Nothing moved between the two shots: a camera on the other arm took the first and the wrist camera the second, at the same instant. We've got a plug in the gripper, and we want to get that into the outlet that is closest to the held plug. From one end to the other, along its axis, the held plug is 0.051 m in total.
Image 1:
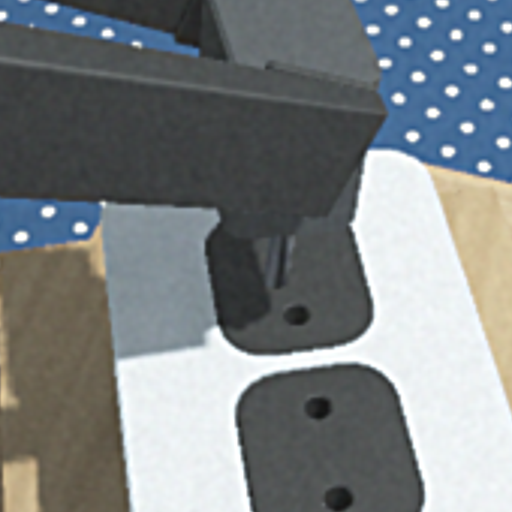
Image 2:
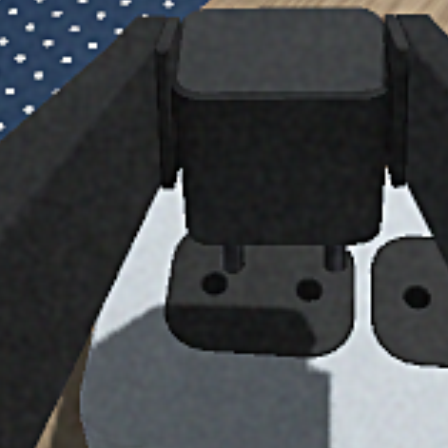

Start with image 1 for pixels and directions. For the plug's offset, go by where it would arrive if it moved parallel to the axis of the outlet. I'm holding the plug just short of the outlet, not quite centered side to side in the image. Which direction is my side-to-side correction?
Rightward.
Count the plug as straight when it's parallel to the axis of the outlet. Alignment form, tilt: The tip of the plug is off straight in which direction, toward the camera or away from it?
The tip is off straight by 3° toward the camera.
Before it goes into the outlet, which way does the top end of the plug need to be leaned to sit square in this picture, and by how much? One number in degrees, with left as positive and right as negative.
6°
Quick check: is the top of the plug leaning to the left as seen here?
No.
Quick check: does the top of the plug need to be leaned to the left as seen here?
Yes.
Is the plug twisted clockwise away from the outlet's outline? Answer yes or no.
No
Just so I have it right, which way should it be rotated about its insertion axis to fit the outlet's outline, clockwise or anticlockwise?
Clockwise
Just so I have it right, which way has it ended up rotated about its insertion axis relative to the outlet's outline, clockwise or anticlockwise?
Anticlockwise
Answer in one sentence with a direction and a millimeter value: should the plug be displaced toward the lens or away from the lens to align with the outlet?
It should be displaced 5.0 mm away from the lens.
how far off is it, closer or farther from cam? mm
closer, 5.0 mm
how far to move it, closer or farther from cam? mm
farther, 5.0 mm
